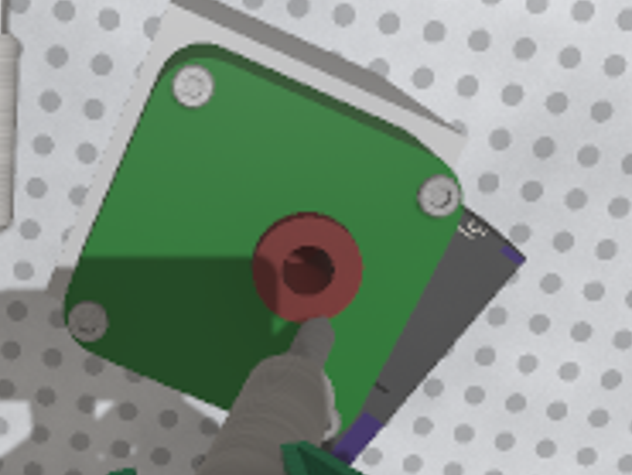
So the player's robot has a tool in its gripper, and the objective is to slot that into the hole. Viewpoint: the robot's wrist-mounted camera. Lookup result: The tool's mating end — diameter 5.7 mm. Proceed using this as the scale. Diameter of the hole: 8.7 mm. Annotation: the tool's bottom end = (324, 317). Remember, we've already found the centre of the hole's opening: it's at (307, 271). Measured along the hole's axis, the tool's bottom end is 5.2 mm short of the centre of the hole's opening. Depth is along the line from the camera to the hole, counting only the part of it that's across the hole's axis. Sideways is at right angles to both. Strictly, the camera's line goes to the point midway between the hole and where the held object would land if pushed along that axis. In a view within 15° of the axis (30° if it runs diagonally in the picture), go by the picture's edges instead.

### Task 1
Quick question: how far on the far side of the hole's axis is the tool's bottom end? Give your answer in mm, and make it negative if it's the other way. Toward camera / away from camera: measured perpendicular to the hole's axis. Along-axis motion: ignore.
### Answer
6.9
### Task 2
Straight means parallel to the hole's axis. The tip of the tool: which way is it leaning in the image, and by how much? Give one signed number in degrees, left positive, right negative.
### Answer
-14°
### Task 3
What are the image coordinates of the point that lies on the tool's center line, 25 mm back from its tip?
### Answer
(298, 375)
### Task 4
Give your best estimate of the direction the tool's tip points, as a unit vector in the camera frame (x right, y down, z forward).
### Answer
[0.29, -0.31, 0.91]
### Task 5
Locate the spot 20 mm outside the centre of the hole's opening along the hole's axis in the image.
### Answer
(320, 306)
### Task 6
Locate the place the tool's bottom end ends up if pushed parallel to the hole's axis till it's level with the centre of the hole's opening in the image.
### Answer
(321, 308)
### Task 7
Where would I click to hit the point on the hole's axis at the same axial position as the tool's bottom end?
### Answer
(310, 279)
